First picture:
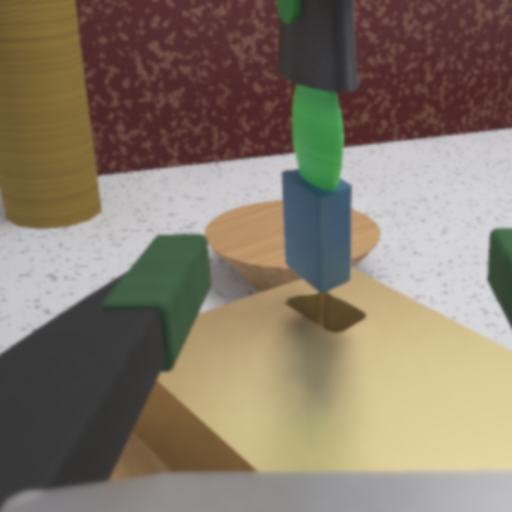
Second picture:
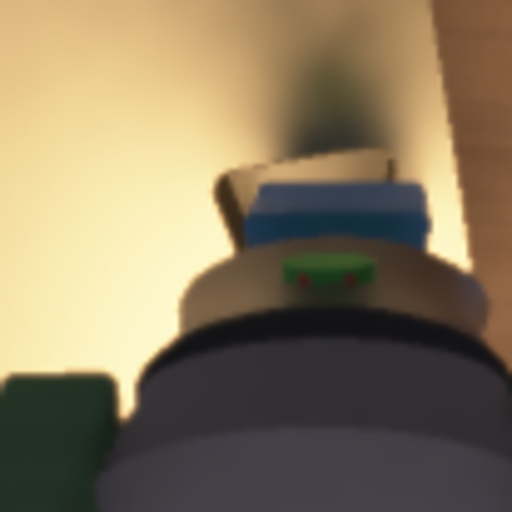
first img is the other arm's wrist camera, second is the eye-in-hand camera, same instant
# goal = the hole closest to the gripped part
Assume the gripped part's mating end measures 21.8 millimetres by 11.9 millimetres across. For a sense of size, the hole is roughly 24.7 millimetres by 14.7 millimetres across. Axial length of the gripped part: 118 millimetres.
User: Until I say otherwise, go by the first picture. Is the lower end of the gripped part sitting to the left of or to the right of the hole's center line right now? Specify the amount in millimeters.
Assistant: 2.4 mm left

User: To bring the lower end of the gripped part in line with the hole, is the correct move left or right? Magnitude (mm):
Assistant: 2.4 mm right

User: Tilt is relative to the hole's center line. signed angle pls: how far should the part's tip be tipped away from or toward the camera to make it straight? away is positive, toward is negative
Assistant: -2.7°

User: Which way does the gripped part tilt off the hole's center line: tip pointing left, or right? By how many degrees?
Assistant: 1.5 degrees right

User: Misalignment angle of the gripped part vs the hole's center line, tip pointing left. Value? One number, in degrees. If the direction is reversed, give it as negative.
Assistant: -1.5

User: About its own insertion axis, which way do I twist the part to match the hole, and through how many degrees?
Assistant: Counterclockwise, through 8.3 degrees.

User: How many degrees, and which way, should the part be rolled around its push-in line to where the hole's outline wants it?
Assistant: 8.3° counterclockwise.

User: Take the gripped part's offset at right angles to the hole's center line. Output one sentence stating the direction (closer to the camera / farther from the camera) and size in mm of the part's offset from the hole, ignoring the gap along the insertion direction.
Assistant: The part is 3.7 mm farther from the camera.

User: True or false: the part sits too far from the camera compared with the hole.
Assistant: True
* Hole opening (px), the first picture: (326, 309)
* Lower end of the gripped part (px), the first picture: (319, 273)
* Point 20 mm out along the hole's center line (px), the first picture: (328, 246)
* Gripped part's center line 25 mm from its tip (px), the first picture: (317, 192)
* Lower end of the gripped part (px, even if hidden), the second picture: (342, 224)
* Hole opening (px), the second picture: (309, 212)
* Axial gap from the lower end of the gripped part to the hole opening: 9.8 mm
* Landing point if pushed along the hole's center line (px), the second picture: (341, 210)
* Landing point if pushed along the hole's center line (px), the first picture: (318, 303)
